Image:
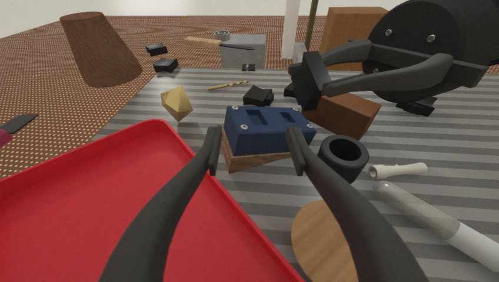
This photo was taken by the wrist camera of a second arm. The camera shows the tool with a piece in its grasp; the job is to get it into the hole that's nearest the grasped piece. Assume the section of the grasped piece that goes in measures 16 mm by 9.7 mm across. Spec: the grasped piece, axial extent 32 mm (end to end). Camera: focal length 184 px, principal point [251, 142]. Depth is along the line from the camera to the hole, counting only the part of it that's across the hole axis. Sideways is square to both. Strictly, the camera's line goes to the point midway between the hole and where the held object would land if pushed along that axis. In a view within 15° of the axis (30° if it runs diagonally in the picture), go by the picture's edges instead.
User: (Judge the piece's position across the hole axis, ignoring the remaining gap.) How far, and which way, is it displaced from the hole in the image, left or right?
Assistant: 3.1 mm right
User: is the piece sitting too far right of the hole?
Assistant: yes
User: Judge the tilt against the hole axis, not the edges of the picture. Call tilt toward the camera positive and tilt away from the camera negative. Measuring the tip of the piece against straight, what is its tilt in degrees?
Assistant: -27°
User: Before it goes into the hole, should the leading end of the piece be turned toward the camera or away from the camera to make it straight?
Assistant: toward
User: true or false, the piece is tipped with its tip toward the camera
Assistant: false
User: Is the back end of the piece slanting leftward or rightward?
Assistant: It slants rightward.
